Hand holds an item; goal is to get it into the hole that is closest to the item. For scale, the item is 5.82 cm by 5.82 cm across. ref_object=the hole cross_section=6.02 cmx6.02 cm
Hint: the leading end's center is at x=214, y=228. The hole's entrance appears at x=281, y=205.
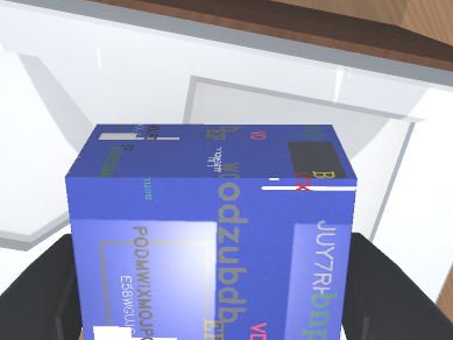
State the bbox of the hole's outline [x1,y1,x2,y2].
[161, 83, 417, 306]

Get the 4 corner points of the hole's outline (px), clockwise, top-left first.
x=197, y=83, x=417, y=125, x=352, y=306, x=161, y=275

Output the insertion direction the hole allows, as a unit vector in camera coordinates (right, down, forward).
[0.01, -0.47, 0.88]

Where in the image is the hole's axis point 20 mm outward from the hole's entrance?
x=289, y=239

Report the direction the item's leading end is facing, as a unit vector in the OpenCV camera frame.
[0.03, -0.45, 0.89]

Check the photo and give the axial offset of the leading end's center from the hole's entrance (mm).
13.0

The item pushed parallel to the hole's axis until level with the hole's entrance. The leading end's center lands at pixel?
x=213, y=206

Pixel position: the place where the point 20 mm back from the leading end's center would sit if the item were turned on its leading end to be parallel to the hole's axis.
x=214, y=268

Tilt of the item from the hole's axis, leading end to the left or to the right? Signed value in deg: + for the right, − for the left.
1

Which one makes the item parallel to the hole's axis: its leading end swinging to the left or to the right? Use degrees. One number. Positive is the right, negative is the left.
-1

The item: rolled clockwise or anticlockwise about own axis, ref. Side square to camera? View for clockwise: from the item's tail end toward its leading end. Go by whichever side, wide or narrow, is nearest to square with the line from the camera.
Anticlockwise

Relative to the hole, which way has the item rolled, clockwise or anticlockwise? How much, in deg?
11° anticlockwise

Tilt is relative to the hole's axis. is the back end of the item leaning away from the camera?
no

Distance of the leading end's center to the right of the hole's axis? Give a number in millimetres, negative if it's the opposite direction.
-19.3
